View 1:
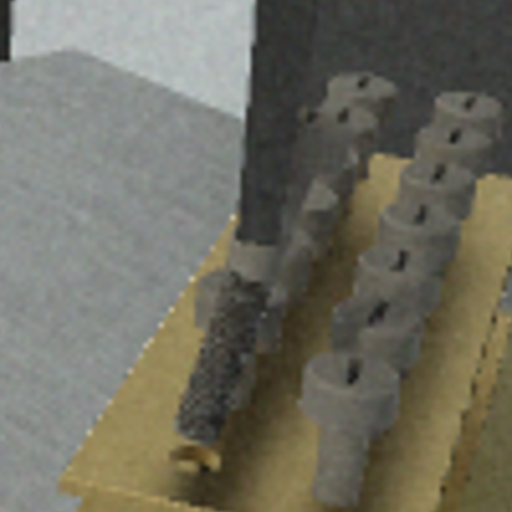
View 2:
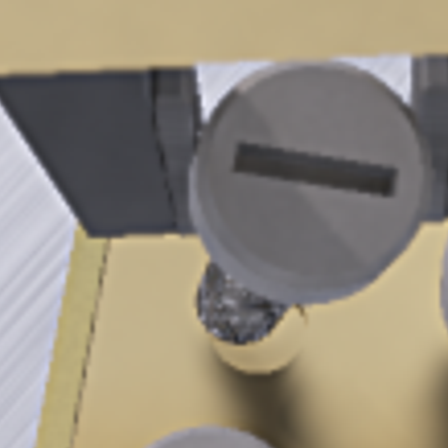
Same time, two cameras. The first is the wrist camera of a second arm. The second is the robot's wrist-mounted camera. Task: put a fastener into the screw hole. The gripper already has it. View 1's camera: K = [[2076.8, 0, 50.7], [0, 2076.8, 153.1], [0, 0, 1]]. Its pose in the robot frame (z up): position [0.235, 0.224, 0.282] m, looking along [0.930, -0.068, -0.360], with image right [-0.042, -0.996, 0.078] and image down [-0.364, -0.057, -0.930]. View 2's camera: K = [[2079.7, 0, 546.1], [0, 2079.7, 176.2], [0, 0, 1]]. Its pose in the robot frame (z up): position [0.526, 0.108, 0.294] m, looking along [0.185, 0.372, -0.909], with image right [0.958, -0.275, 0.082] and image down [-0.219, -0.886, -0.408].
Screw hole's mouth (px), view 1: [194, 459]
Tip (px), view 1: [194, 434]
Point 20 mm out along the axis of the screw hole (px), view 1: [207, 350]
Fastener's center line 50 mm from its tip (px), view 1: [297, 152]
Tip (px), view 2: [239, 302]
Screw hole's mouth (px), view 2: [258, 326]
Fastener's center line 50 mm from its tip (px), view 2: [305, 189]
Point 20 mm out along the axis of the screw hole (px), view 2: [248, 243]
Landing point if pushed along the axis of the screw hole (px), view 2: [242, 322]
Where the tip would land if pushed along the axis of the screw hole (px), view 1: [191, 463]

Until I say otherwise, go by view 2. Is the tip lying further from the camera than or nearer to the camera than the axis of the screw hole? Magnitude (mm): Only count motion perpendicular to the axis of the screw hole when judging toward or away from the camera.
Further, 0.6 mm

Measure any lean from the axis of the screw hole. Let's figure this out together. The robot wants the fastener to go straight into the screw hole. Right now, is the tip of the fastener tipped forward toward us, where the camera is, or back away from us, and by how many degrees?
Back away from us, 13 degrees.

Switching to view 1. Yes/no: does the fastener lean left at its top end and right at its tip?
no

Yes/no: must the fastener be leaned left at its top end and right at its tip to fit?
yes
